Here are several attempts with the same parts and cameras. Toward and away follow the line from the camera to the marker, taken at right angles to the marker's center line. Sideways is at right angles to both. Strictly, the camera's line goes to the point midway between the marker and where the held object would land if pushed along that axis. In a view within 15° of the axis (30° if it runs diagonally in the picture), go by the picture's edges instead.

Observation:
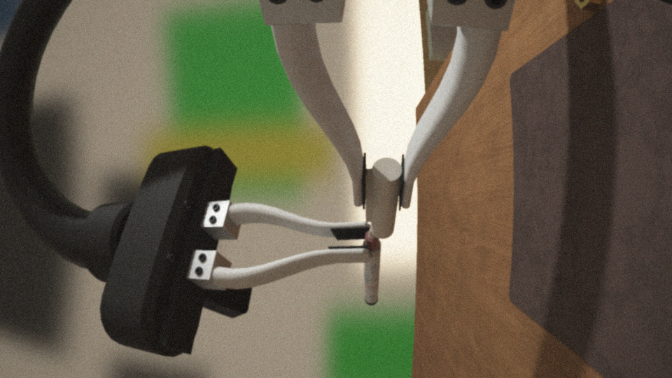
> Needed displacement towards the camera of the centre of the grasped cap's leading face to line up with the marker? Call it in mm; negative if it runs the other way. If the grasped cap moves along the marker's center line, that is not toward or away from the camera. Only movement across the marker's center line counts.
-0.8
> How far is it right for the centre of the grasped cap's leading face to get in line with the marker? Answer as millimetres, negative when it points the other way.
-4.7
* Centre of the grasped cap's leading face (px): (382, 228)
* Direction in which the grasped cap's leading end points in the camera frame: [0.06, 0.56, 0.83]

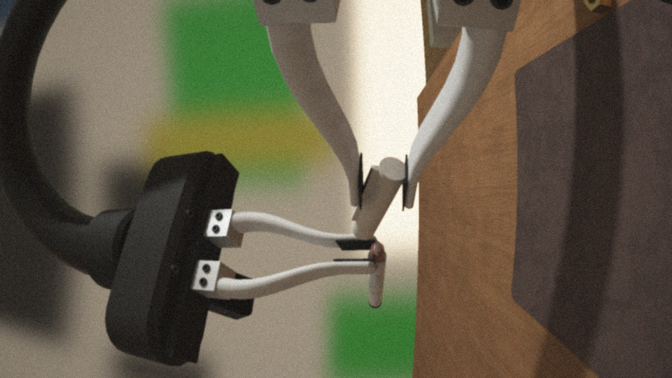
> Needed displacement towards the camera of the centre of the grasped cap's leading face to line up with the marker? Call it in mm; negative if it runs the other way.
4.5
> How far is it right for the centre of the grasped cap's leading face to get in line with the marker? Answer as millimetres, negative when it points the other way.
6.6
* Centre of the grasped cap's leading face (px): (363, 229)
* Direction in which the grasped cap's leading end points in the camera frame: [-0.19, 0.58, 0.79]

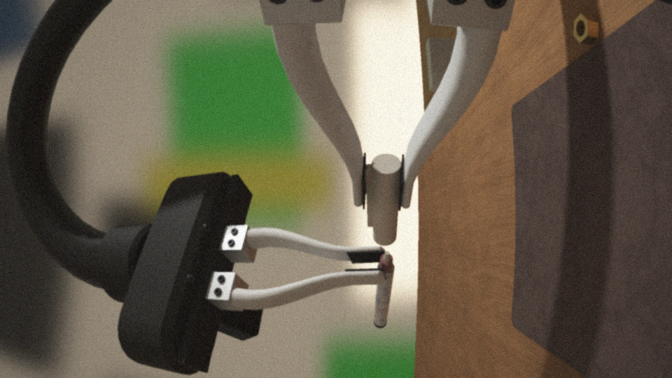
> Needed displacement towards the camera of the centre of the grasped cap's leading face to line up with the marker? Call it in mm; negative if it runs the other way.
-1.7
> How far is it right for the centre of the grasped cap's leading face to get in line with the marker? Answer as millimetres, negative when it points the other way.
1.9
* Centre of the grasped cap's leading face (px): (384, 236)
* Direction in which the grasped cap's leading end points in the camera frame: [0.08, 0.68, 0.73]

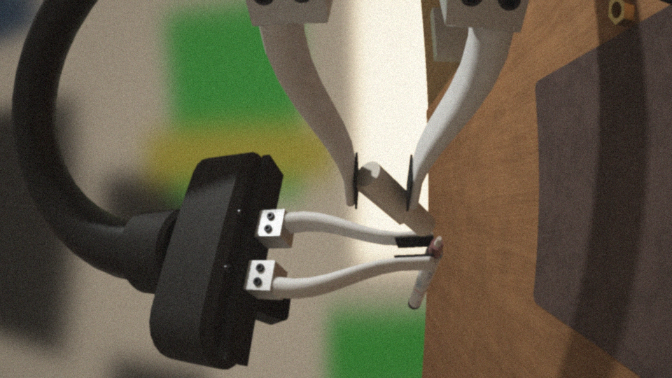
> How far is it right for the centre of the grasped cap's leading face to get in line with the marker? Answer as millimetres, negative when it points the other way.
8.2
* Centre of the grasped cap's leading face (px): (425, 225)
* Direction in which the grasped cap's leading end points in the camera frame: [0.62, 0.49, 0.61]

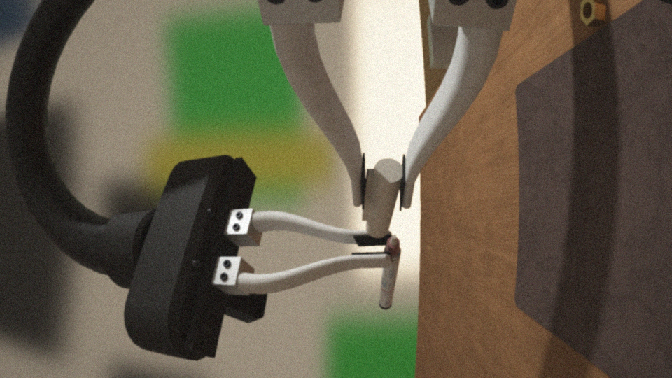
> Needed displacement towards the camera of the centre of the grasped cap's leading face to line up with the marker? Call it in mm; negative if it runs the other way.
-3.1
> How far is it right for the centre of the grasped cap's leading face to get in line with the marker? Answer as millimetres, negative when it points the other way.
8.3
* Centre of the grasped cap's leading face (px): (377, 227)
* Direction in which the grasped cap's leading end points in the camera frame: [0.00, 0.54, 0.84]
